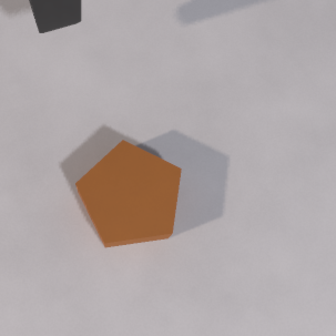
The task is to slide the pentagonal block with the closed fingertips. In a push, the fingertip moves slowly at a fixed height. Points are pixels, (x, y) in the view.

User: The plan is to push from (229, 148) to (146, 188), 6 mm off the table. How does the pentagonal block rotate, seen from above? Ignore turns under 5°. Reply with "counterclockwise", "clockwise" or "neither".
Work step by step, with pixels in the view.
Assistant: In the view, it goes mostly left.
The center of mass is at (130, 196).
The push's line passes through the center of mass.
Pushing left, through the center of mass, slides it with almost no turn.
Answer: neither
